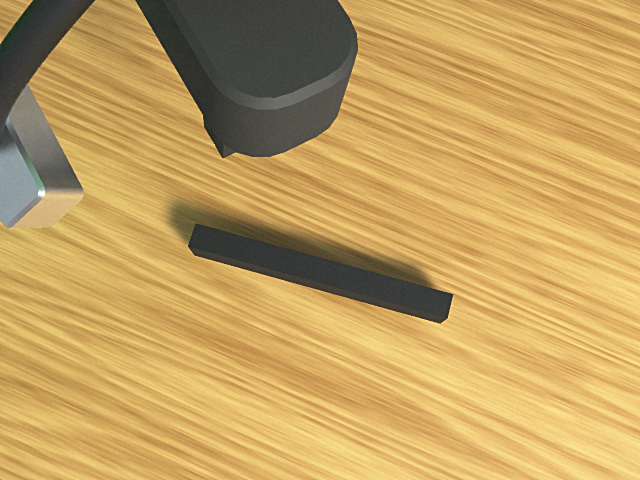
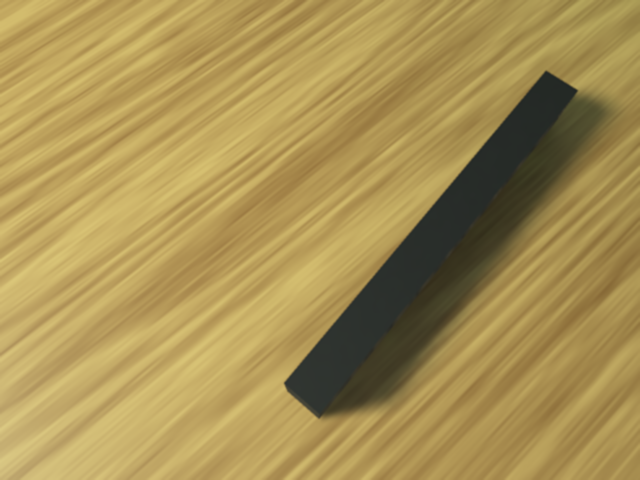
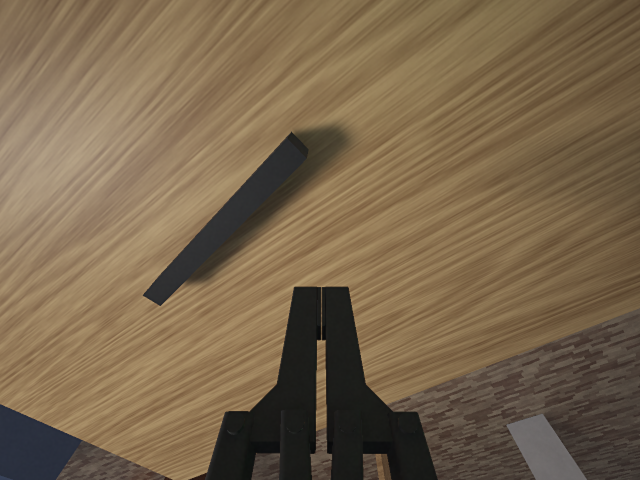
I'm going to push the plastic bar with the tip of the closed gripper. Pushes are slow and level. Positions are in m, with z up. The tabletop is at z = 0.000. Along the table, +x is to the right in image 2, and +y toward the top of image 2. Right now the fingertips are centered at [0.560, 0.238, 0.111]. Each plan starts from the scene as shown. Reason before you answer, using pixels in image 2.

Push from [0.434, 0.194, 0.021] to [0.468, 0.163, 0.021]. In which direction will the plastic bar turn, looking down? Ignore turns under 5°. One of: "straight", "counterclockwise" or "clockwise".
Center of mass: [439, 234]
Path: [312, 268] to [403, 347]
Looking along the push, its line passes 0.048 m right of the center of mass.
Pushing on the right turns it counterclockwise.
Answer: counterclockwise

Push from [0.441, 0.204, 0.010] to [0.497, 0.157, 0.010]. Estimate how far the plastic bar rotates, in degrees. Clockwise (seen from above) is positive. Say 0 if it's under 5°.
Center of mass: [439, 234]
Path: [328, 252] to [477, 369]
Looking along the push, its line passes 0.035 m right of the center of mass.
Pushing on the right turns it counterclockwise.
Answer: -38

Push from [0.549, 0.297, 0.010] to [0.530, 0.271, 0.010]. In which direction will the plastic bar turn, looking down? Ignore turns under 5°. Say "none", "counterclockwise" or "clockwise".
Center of mass: [439, 234]
Path: [556, 68] to [523, 115]
The line of the push goes through the center of mass.
That leaves almost no lever to turn it.
Answer: none
